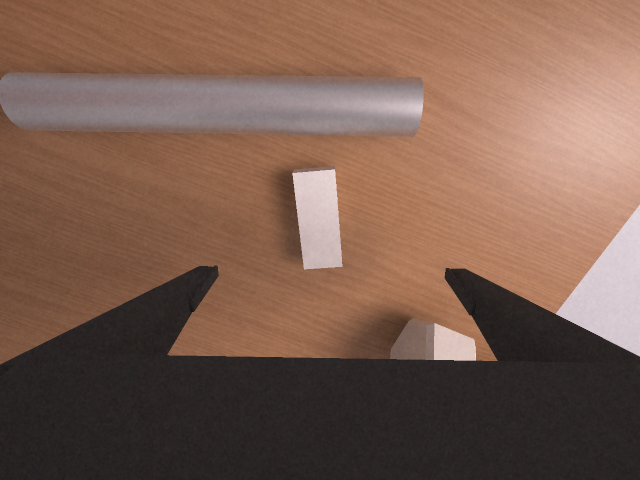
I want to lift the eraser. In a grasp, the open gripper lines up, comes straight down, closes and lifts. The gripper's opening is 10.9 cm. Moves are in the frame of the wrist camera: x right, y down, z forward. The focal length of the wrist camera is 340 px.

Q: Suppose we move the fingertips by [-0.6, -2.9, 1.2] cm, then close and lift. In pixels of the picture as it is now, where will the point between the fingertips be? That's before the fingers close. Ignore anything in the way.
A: [318, 213]

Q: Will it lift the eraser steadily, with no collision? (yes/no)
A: no

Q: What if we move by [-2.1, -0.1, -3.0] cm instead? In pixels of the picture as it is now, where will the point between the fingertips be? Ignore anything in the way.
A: [280, 275]

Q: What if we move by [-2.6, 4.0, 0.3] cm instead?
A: [277, 351]
